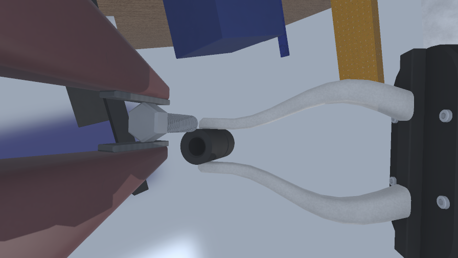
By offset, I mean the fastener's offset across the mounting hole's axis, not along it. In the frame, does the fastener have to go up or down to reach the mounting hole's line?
It has to go down in the frame.
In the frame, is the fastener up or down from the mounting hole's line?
It's up from the line in the frame.
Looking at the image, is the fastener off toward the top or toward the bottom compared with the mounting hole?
It's off toward the top of the image.
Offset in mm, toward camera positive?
-1.0 mm
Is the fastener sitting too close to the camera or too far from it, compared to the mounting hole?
Too far
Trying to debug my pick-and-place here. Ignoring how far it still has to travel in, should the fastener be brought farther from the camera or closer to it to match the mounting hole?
Closer
